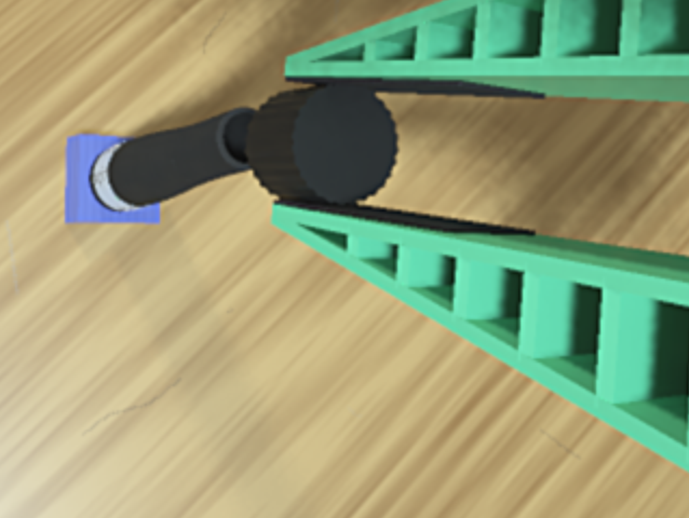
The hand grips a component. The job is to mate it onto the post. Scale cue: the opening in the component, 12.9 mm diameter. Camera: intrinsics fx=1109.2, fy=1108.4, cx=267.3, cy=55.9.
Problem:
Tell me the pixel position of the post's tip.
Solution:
(246, 138)

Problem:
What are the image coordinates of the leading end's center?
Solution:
(296, 145)

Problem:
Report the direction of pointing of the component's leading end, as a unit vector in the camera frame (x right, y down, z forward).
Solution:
[-0.43, 0.10, 0.90]

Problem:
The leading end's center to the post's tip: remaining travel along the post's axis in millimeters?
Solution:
29.8 mm

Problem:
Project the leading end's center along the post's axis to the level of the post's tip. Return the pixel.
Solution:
(219, 167)

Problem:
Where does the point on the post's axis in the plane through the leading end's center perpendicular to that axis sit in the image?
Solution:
(326, 112)

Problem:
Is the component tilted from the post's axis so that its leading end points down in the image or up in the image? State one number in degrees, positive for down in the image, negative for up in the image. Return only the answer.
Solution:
-6

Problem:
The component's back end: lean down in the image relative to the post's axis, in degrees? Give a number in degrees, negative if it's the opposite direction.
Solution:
6

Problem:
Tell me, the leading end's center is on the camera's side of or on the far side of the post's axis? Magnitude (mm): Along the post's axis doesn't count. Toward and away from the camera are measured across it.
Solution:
camera's side, 7.2 mm
